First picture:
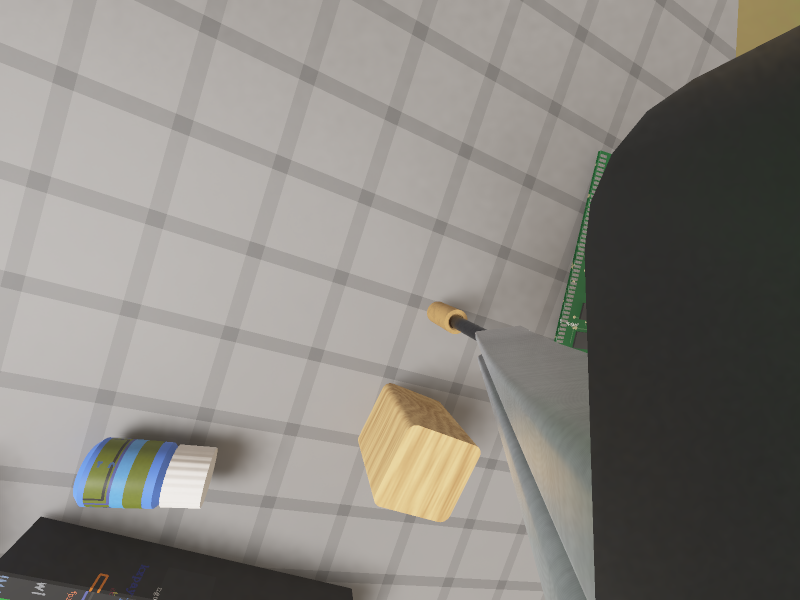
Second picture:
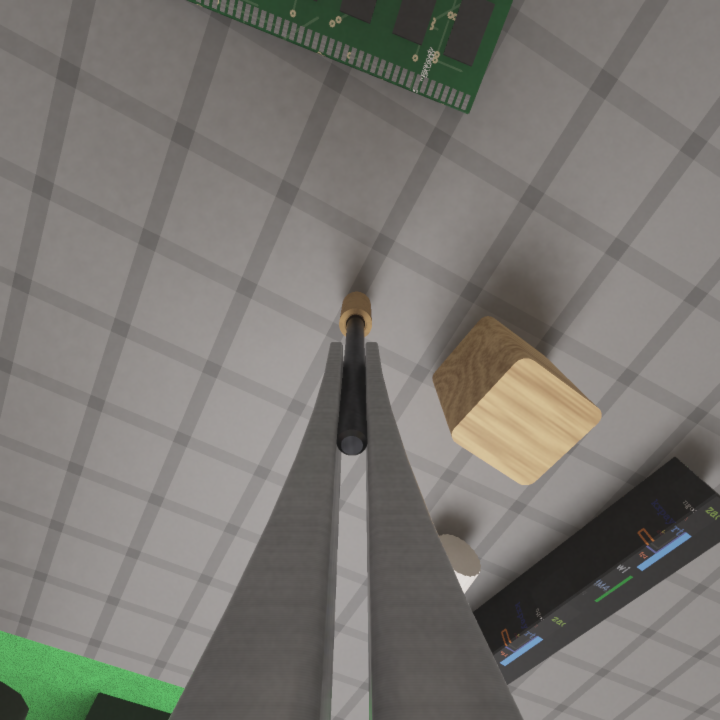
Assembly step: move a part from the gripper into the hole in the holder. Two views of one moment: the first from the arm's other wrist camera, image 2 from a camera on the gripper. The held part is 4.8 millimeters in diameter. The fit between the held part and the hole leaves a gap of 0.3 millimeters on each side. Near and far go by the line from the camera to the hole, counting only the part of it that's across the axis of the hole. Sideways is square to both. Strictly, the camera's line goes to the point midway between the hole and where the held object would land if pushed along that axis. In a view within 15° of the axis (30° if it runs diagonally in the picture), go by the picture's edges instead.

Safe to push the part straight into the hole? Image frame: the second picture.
Yes. It's lined up and straight, so guide it straight in.
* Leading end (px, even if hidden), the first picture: (456, 322)
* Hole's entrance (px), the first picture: (456, 321)
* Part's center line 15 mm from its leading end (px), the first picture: (475, 332)
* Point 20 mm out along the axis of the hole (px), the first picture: (482, 335)
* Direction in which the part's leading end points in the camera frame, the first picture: [-0.27, -0.16, 0.95]
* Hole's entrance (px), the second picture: (355, 324)
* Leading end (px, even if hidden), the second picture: (355, 324)
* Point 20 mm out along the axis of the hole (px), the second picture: (354, 350)
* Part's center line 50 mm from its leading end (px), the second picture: (352, 412)
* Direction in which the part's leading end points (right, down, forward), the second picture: [0.00, -0.39, 0.92]
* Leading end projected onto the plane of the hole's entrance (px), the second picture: (355, 324)
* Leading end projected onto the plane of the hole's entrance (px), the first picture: (456, 321)
